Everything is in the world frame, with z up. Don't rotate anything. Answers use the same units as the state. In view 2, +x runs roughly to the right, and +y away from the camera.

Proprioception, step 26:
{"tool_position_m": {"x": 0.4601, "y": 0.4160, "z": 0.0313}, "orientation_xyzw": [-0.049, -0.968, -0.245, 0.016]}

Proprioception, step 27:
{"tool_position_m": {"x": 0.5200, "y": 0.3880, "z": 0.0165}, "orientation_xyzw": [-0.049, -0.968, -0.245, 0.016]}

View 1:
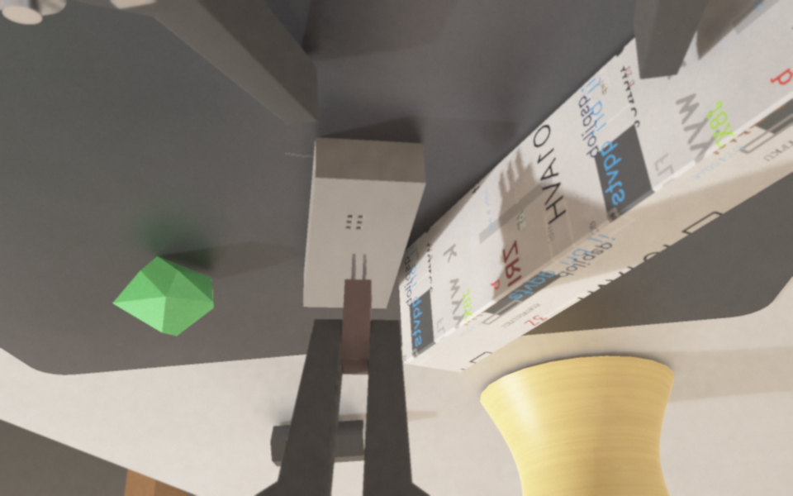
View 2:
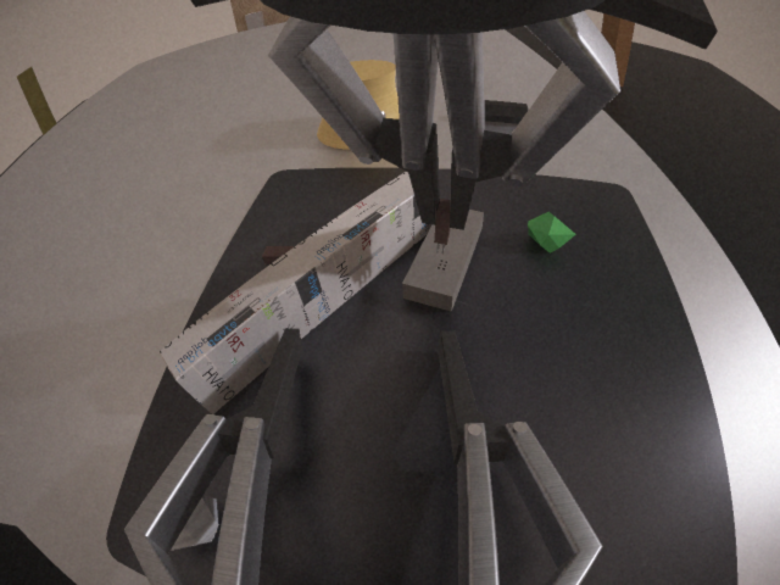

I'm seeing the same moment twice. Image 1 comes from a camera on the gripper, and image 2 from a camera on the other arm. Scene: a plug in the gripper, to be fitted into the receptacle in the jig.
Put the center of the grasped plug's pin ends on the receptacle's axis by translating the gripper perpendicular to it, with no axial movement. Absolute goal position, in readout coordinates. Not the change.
{"x": 0.5210, "y": 0.3880, "z": 0.0165}
